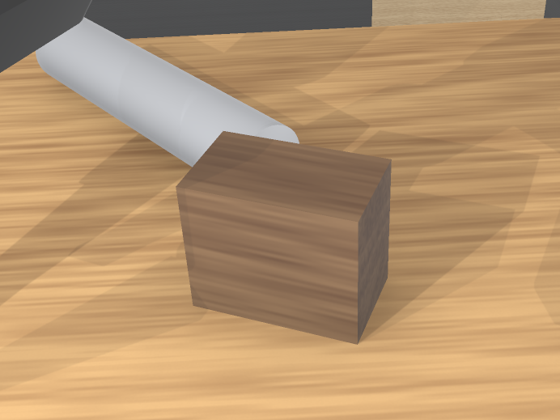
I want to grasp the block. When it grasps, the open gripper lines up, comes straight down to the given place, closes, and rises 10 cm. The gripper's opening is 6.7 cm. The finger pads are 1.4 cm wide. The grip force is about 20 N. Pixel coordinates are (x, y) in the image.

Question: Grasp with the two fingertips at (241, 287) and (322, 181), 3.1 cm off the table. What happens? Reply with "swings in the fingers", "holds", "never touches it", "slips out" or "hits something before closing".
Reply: holds
